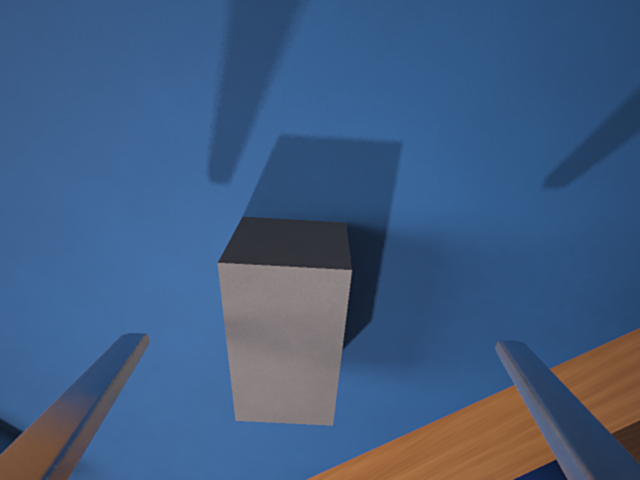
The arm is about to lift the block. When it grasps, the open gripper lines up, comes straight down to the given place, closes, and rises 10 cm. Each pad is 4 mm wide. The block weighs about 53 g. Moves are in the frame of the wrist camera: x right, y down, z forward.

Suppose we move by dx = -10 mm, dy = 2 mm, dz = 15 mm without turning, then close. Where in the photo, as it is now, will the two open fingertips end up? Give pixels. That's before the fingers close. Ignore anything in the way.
[142, 329] and [436, 334]

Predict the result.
It's held firmly, and lifts cleanly.

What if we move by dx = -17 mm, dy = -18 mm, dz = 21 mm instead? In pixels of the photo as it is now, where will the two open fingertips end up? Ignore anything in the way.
[130, 263] and [407, 268]

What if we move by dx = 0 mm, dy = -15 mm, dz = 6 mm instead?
[160, 276] and [484, 282]

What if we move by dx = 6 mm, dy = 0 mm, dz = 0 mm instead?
[172, 338] and [519, 344]

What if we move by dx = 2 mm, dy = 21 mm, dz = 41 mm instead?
[209, 359] and [442, 364]
